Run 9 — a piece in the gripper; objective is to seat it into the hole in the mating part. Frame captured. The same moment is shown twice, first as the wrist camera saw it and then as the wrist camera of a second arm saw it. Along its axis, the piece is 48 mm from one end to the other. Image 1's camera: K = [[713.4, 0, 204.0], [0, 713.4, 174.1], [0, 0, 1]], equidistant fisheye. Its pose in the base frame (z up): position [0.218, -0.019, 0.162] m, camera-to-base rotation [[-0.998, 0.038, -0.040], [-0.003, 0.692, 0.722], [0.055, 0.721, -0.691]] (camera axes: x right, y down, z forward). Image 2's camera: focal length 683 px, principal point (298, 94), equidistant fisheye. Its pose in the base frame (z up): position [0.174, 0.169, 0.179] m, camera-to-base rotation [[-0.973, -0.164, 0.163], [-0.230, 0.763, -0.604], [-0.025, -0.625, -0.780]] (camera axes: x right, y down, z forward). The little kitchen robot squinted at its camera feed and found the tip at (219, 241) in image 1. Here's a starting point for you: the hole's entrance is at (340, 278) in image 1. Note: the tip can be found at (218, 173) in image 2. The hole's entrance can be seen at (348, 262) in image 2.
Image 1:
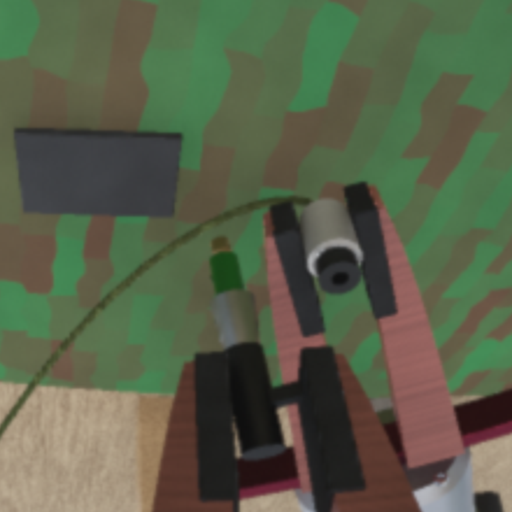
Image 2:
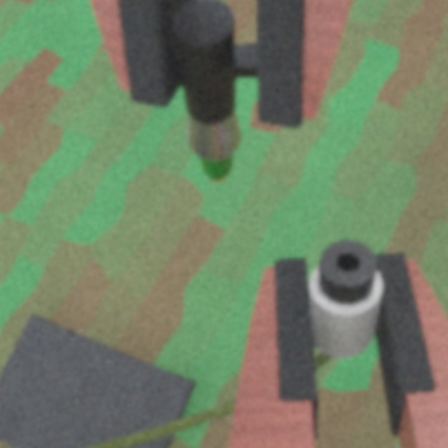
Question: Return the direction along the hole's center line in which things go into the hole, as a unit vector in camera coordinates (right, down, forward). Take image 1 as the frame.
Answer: [-0.04, -0.55, 0.83]

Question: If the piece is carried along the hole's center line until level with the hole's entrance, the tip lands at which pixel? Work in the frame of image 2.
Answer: (218, 179)

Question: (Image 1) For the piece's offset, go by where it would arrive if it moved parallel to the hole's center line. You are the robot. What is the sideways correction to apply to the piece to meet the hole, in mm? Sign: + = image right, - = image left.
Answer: +25.4 mm

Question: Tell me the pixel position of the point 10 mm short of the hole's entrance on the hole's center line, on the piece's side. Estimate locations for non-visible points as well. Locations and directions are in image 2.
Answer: (351, 226)

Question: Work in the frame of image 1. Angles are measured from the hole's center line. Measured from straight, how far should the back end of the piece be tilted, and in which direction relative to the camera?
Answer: 19°, toward the camera

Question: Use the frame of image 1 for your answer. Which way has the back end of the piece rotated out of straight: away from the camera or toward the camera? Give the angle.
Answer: Away from the camera, 19°

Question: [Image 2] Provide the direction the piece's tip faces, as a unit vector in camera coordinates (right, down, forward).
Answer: [-0.06, 0.53, 0.85]

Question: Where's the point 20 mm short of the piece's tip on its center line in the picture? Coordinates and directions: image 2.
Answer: (212, 122)

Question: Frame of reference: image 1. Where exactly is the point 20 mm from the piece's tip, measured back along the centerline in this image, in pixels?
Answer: (236, 322)

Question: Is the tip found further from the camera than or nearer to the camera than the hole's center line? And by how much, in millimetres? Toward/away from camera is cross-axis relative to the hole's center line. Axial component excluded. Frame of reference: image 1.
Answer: 19.5 mm nearer

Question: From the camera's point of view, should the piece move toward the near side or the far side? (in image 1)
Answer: Toward the far side.

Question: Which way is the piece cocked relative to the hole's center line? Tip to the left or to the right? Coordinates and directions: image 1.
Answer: left

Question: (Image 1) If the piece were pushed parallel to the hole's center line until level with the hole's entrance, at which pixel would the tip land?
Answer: (219, 236)

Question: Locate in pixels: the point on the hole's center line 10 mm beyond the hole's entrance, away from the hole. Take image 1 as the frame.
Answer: (348, 308)
